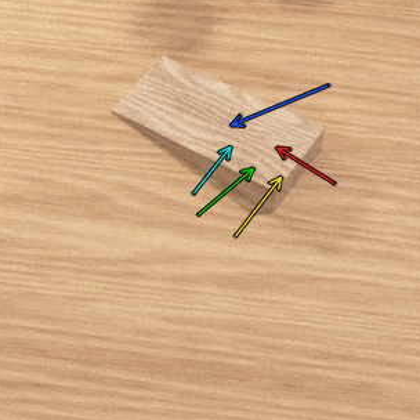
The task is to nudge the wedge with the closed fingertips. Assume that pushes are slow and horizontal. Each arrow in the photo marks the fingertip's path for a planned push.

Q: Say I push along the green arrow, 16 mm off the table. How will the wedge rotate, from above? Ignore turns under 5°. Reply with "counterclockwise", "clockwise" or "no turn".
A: counterclockwise
